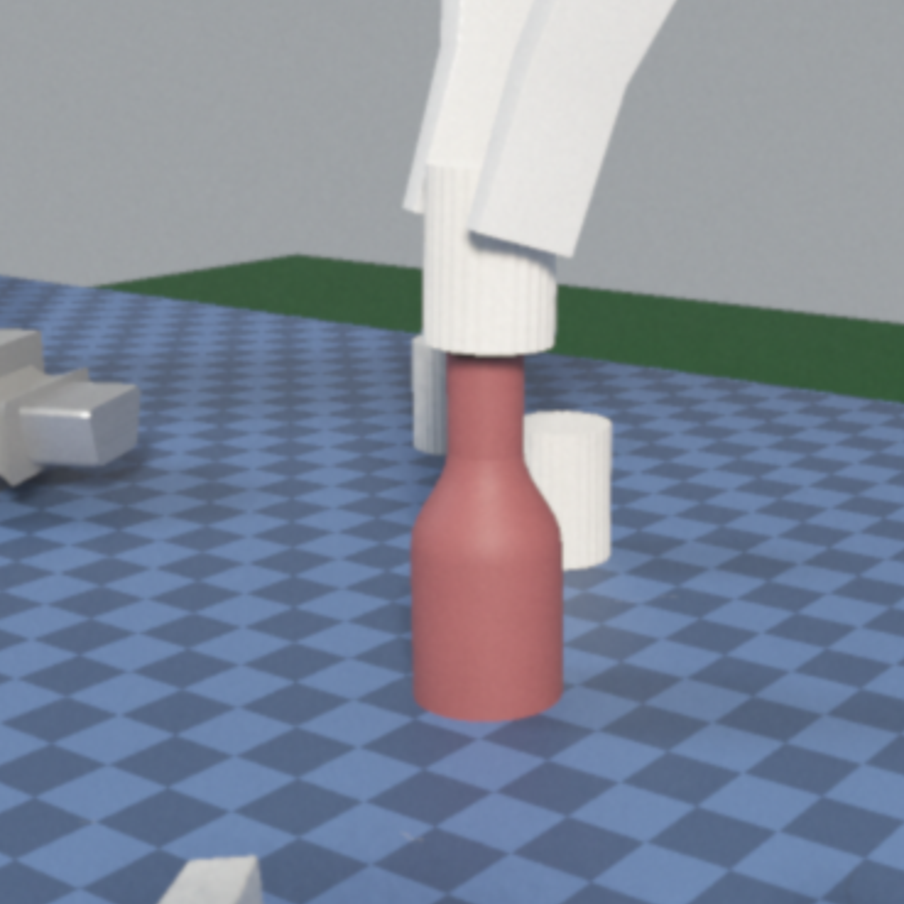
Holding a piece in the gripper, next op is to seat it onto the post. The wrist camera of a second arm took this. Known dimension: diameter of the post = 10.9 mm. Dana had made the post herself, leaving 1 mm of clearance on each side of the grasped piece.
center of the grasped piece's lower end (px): [488, 341]
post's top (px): [484, 350]
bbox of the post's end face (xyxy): [445, 343, 523, 358]
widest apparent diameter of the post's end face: 78 px
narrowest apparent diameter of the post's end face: 15 px
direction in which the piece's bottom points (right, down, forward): [-0.04, 0.98, 0.22]
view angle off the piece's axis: 79.0 degrees
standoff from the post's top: 2 mm
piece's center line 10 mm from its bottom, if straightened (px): [488, 269]
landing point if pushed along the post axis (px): [488, 352]
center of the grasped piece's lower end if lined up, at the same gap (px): [484, 339]
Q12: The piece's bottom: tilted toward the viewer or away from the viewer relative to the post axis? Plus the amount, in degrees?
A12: away, 0.1 degrees
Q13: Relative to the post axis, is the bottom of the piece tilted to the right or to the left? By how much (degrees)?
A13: left, 1.8 degrees
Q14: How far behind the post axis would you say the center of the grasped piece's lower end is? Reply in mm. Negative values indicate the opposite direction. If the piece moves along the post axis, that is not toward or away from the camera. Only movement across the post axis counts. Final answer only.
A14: -1
